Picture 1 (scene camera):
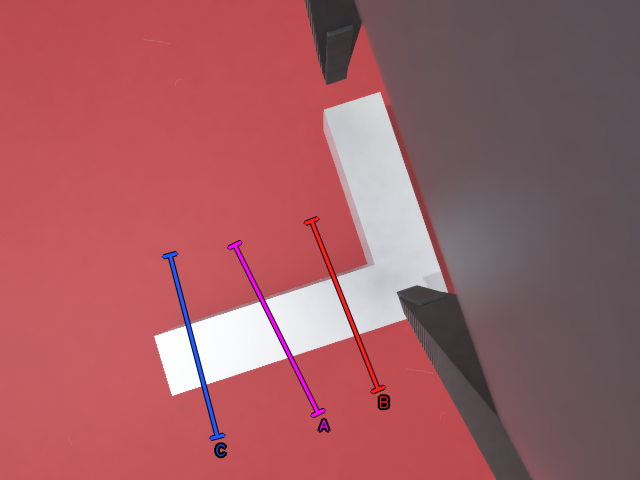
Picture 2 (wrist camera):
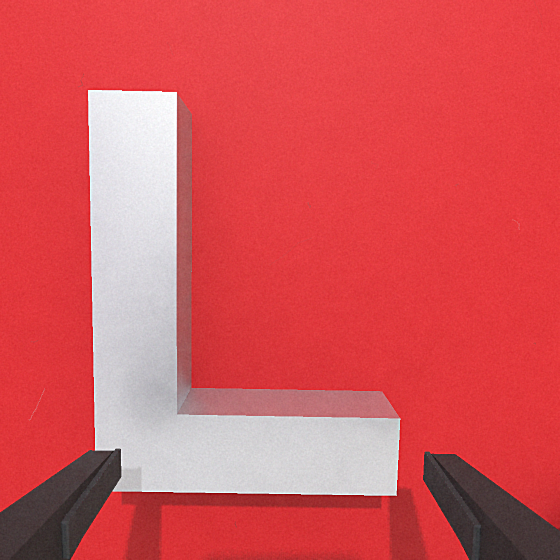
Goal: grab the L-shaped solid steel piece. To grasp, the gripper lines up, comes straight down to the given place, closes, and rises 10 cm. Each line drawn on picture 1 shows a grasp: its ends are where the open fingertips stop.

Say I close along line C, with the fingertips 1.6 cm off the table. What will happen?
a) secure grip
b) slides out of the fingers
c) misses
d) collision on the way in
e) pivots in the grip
e
